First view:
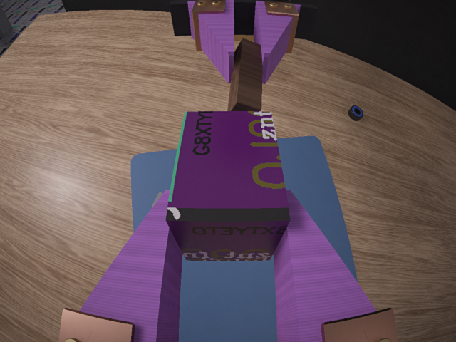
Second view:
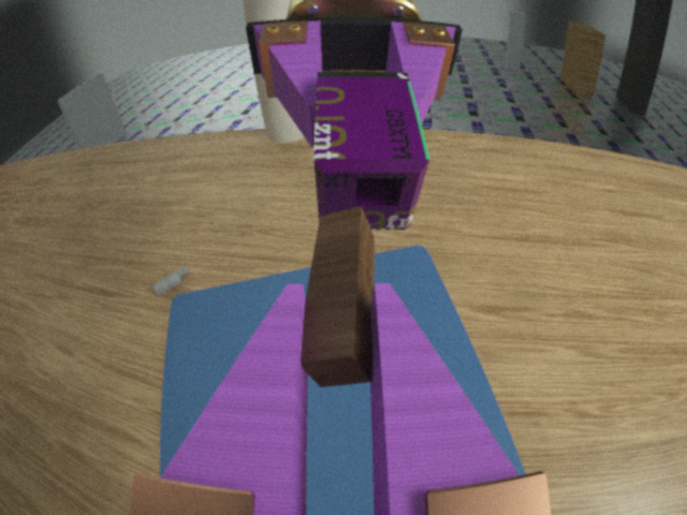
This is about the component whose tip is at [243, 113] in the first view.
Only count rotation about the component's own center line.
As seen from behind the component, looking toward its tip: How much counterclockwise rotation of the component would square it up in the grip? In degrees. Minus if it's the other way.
-21
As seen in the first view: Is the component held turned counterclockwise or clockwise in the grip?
Clockwise
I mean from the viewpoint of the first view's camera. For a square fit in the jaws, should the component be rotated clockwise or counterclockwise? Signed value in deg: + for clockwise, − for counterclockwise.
-21
